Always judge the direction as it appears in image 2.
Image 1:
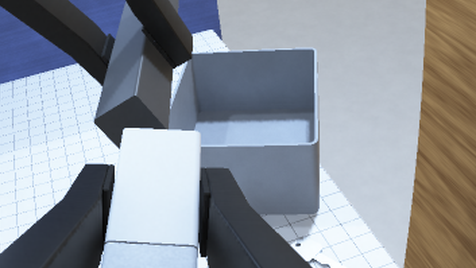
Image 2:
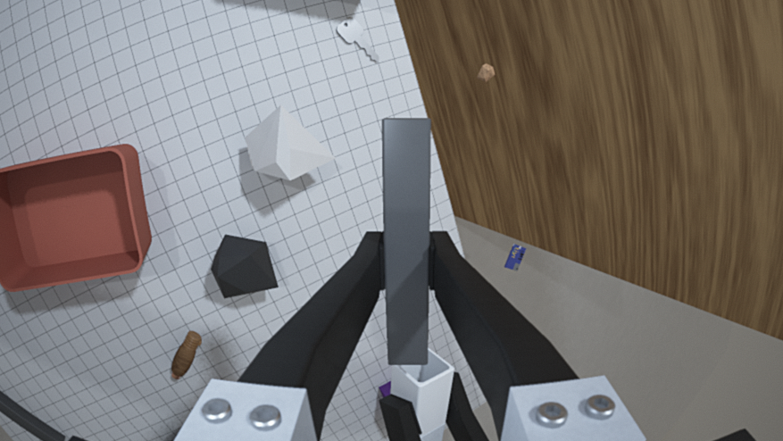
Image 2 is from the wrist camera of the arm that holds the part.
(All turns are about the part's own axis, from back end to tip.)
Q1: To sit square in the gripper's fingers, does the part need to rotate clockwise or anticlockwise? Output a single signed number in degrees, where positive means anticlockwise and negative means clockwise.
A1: 0
